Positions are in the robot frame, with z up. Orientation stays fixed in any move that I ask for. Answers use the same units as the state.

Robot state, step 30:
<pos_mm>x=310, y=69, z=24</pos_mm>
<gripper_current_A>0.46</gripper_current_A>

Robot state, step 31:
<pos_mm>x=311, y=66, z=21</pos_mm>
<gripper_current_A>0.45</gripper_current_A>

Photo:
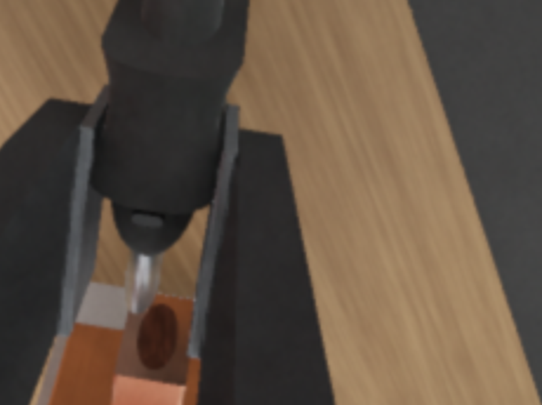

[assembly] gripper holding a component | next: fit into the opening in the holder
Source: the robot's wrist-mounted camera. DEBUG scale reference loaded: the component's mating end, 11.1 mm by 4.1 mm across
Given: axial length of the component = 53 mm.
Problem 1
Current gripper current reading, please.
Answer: 0.45 A
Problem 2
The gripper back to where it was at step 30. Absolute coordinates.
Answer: x=310, y=69, z=24
